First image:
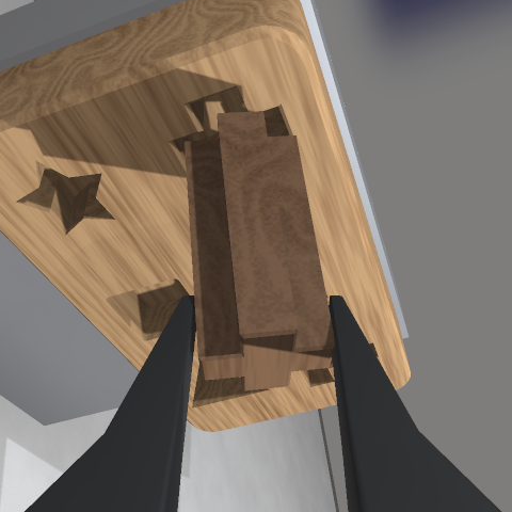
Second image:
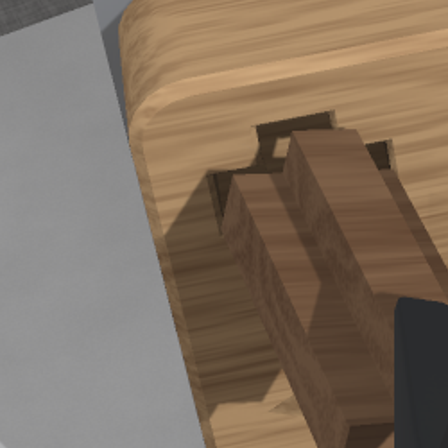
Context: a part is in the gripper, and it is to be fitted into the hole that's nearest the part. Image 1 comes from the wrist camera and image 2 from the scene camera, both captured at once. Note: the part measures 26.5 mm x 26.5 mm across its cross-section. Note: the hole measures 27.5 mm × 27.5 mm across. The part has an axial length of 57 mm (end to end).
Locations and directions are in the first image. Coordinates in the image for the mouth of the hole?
(234, 144)
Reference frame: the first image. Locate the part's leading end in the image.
(240, 152)
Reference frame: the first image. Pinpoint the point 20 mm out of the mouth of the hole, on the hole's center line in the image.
(235, 197)
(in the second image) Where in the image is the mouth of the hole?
(305, 188)
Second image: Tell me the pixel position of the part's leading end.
(306, 196)
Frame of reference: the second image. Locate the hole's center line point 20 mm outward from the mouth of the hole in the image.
(321, 274)
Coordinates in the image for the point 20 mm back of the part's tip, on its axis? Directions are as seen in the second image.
(346, 277)
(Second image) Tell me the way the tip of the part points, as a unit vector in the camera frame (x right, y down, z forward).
[-0.36, -0.55, 0.75]
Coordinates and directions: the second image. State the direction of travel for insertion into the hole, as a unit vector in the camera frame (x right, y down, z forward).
[-0.19, -0.60, 0.78]
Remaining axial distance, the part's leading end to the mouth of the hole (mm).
4.0 mm
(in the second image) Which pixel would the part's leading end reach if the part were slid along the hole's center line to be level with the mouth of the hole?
(303, 180)
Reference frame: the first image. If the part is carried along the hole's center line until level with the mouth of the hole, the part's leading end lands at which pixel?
(240, 142)
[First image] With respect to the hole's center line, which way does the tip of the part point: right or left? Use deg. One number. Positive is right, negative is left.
-4
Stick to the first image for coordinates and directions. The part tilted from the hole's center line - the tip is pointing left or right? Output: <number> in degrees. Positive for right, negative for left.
-4
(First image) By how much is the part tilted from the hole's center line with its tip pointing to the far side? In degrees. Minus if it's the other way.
-10
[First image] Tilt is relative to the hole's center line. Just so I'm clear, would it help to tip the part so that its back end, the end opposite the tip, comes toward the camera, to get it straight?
Yes
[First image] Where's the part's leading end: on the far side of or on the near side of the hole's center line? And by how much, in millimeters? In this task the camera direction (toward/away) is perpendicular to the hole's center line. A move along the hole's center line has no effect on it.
0.7 mm to the near side
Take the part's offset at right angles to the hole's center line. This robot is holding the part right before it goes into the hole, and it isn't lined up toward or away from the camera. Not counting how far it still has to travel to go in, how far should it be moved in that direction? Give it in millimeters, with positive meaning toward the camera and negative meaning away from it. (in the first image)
-0.7 mm
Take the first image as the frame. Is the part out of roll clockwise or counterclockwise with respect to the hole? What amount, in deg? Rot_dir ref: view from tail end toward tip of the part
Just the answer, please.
20 degrees clockwise
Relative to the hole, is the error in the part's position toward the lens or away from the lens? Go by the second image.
Toward the lens
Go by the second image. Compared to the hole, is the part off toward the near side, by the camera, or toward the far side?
Toward the near side, 1.8 mm.
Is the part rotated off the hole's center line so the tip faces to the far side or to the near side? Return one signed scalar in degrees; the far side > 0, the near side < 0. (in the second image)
0
